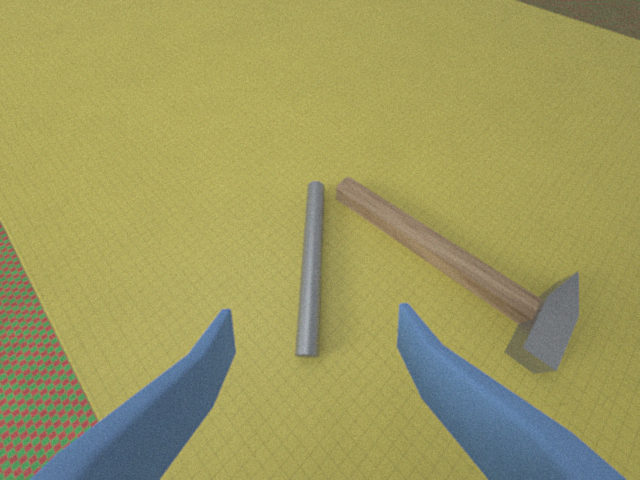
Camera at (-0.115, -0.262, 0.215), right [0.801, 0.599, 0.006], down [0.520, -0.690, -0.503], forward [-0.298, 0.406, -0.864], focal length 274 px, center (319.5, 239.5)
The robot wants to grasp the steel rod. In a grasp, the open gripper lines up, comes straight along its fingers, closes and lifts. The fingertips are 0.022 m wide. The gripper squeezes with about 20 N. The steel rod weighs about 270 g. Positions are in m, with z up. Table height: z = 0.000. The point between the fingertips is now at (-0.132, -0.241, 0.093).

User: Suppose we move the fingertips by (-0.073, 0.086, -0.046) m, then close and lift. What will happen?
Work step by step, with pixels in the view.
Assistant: Open fingertips: (263, 195) and (354, 193)
Their height above the table: 0.047 m
Way in: clear.
Between the pads: nothing. They close 0.031 m to the side of it.
Answer: The fingers miss it, and close on air.

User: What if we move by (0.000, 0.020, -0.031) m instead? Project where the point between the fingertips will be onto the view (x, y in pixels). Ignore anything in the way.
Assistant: (338, 311)

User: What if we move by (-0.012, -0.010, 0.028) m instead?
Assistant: (270, 313)
